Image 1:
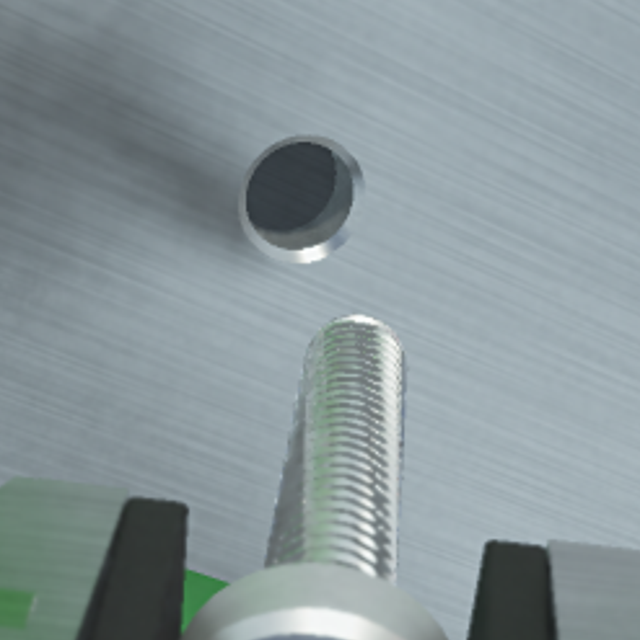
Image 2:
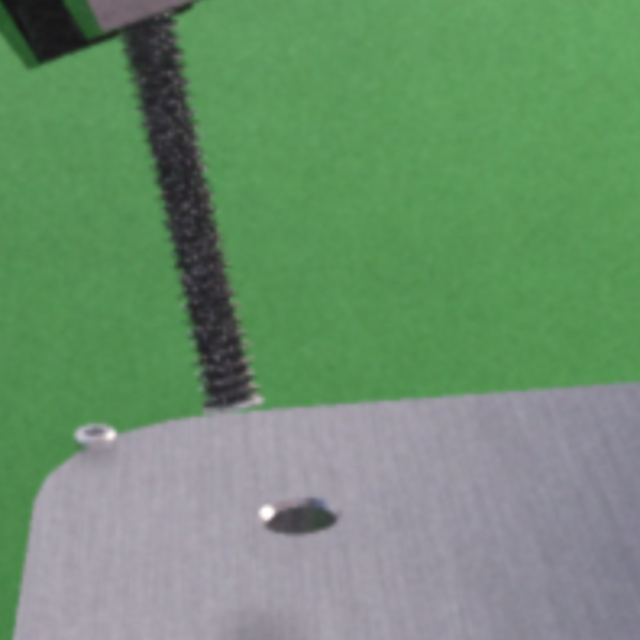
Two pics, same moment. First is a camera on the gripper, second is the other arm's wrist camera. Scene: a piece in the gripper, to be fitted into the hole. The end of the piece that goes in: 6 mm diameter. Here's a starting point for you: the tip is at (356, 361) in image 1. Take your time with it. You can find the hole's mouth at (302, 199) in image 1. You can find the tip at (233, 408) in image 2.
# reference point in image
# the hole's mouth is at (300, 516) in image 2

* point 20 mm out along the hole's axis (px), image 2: (280, 323)
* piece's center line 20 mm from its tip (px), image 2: (184, 191)
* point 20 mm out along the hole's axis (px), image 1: (398, 309)
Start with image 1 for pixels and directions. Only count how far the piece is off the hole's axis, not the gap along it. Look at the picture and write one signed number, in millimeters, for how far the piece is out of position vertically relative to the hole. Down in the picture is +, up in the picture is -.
+5.7 mm
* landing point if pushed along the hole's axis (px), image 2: (248, 531)
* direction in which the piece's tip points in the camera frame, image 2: [0.17, 0.95, 0.27]
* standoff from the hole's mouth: 12.9 mm
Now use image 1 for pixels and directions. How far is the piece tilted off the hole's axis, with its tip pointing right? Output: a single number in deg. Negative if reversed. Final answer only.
19
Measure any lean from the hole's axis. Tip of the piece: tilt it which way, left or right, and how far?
19° to the left
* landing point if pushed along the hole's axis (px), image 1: (299, 286)
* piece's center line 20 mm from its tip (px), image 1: (338, 503)
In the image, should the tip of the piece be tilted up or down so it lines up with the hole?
up
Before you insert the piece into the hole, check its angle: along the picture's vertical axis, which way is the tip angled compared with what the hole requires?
Down
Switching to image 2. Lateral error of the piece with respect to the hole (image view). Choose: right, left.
Left
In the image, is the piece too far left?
Yes
